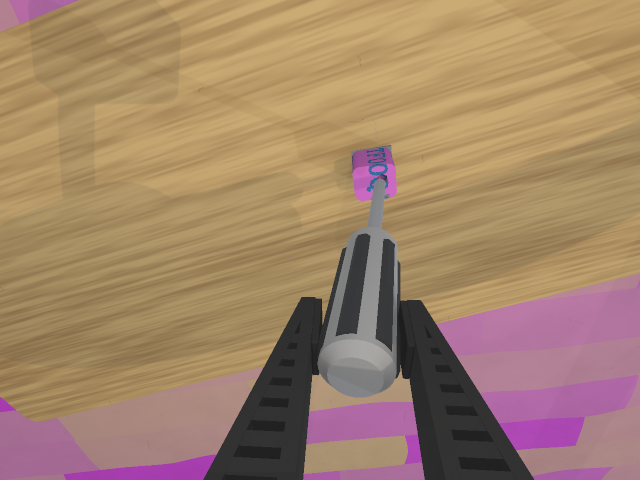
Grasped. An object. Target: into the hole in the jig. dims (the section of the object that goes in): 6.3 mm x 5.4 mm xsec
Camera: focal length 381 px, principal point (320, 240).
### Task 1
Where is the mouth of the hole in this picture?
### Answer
(382, 179)
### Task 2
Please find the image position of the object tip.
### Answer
(380, 183)
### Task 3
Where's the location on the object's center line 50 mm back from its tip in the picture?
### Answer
(374, 223)
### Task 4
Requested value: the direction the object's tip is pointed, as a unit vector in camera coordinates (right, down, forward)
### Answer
[0.18, -0.48, 0.86]
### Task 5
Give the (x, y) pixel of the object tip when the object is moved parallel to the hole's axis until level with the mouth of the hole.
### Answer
(379, 178)
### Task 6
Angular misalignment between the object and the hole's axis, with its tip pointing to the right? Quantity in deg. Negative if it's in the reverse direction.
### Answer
6
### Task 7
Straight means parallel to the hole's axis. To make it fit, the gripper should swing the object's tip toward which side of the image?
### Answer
Left
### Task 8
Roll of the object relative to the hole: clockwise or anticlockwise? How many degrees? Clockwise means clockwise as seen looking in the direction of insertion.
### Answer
anticlockwise, 4°
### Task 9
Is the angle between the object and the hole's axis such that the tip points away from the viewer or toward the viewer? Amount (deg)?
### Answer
away, 5°
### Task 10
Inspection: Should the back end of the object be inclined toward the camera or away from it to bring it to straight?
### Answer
The back end should be inclined 5° away from the camera.
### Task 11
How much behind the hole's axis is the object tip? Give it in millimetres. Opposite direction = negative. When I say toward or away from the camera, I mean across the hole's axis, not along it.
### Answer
-1
